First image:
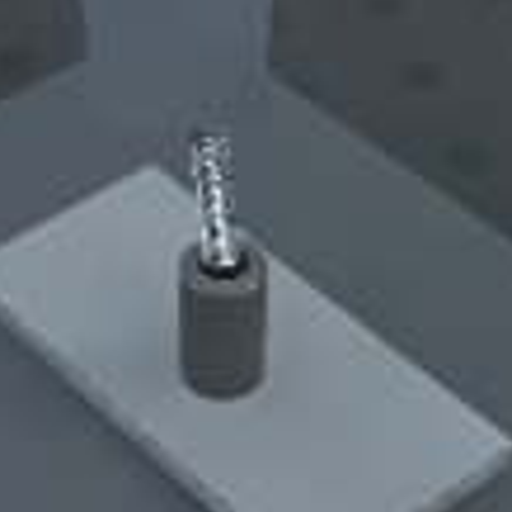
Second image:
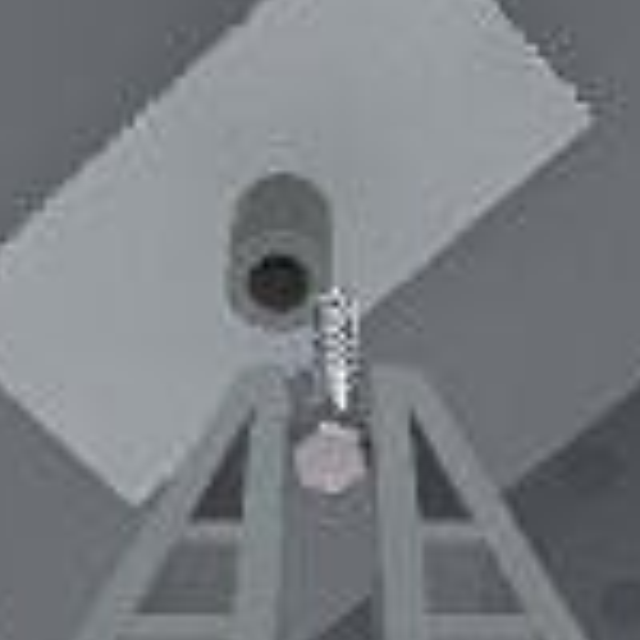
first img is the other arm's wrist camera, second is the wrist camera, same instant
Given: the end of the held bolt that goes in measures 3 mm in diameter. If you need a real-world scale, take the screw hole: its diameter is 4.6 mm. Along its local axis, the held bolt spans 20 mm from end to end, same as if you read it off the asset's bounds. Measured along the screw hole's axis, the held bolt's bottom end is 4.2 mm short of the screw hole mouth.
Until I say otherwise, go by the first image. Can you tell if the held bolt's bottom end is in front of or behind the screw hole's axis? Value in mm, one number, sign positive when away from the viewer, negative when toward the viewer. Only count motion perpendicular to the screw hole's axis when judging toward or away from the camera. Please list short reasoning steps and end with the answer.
The first image: tip at (221, 256), screw hole at (223, 262)
The second image: tip at (334, 306), screw hole at (278, 283)
Let g be the gap along the axis, d the offset away from the first image's camera, and s the offset to the right in the first image
s ≈ -0.1 mm
In the first image it looks 0.5 mm out along the axis: 0.75 g + 0.66 d = 0.5
In the second image it looks 4.0 mm across the axis (right is positive): -0.99 d - 0.11 s = 4.0
Solving: g = 4.2 mm, d = -4.0 mm
Answer: -4.0
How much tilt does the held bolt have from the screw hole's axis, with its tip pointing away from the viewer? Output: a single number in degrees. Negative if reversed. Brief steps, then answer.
If it were straight, the held bolt would be seen about 49° from end-on
It's seen about 50° from end-on
Its tail end leans 50 - 49 = 1° away from the viewer, so its tip points toward the viewer
Answer: -1
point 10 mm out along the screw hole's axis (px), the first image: (223, 171)
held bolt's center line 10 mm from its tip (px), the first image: (212, 160)
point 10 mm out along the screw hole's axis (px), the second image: (274, 339)
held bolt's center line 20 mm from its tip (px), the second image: (329, 460)
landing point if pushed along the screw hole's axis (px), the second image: (334, 283)
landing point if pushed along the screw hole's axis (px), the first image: (221, 294)
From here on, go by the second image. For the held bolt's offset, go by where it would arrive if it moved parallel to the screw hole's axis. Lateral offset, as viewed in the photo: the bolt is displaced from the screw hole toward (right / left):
Right
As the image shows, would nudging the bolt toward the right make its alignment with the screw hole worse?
Yes
